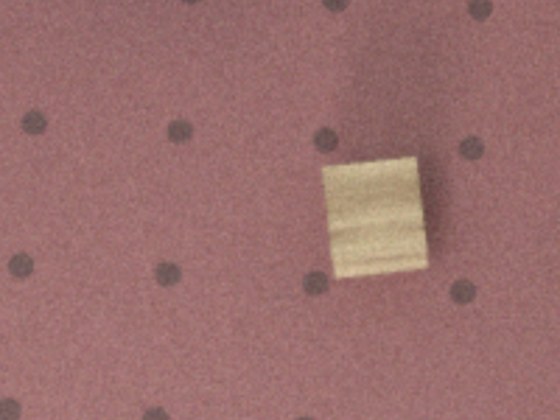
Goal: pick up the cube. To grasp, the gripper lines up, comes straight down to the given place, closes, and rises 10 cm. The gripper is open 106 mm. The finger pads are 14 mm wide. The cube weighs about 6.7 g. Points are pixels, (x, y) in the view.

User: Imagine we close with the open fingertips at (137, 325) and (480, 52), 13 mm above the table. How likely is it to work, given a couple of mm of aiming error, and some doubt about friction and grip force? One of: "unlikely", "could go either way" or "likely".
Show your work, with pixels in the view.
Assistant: Way in: clear.
The fingers overlap it by 9 mm from their tips.
They only catch its edge, so the first finger pushes it aside.
Answer: unlikely
